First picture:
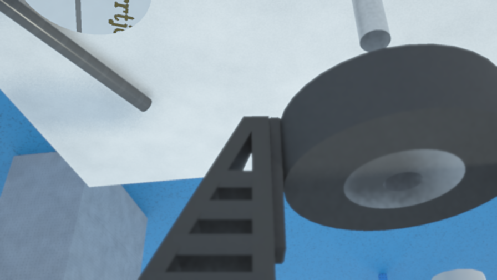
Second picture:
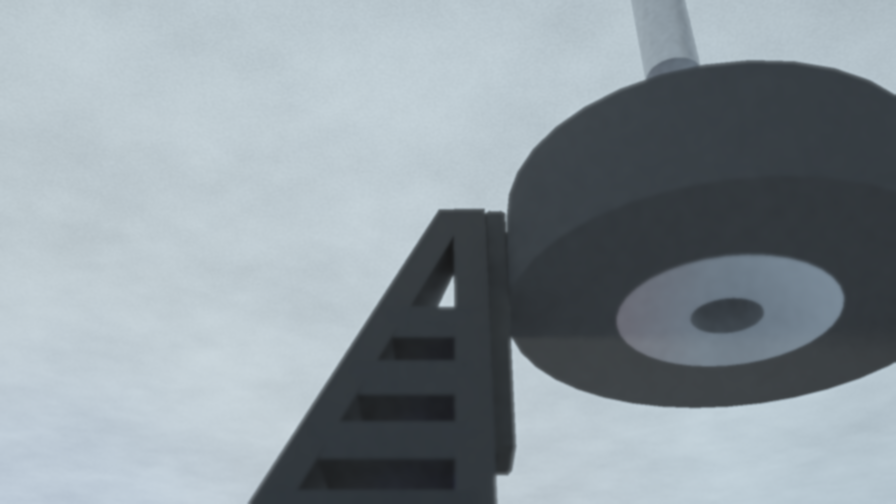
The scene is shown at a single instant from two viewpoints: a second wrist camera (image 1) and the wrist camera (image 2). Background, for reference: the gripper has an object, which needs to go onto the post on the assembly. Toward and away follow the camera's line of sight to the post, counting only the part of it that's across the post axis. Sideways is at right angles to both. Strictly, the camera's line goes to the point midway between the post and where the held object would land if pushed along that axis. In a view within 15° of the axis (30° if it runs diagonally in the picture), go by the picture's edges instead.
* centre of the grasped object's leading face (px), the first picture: (387, 120)
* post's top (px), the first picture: (375, 41)
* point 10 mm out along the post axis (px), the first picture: (383, 78)
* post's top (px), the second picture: (673, 78)
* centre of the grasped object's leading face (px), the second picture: (708, 205)
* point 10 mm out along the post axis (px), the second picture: (687, 145)
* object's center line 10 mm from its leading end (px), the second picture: (722, 291)
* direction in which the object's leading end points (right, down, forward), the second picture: [0.04, -0.82, 0.57]
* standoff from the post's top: 19.0 mm
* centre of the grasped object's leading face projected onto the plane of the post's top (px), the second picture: (679, 69)
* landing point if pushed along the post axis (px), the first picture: (372, 45)
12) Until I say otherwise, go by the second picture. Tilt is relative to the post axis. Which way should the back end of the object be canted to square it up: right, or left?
It should be canted right.
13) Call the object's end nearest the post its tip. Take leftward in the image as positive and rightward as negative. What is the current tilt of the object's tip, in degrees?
-2°
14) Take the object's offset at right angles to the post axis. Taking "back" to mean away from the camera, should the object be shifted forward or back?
back
